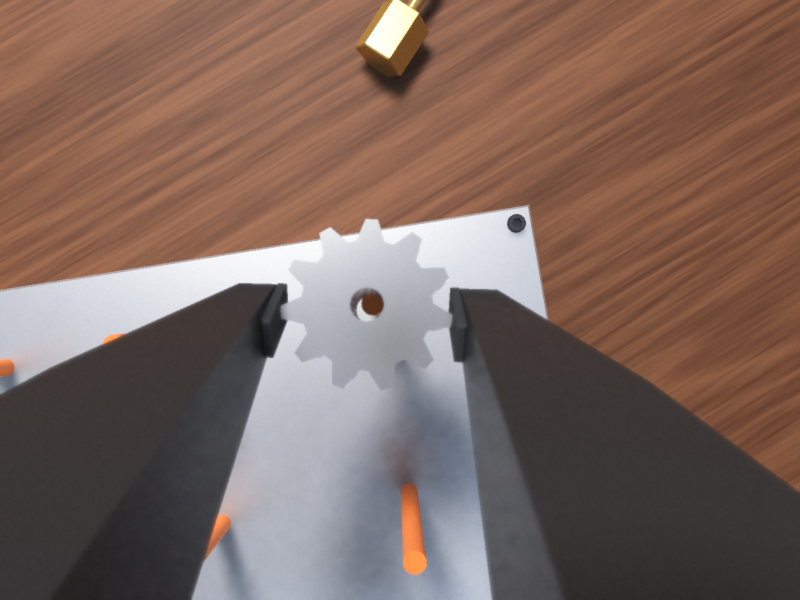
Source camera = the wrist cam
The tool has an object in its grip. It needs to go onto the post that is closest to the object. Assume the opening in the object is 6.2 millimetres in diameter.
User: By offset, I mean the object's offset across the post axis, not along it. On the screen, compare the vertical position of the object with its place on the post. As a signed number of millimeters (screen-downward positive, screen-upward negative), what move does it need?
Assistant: -1.5 mm

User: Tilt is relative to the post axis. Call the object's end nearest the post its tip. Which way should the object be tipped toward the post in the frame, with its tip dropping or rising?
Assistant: rising

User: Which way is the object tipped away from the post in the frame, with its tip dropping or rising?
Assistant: dropping

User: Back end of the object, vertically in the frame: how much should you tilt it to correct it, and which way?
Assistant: 2.7°, down
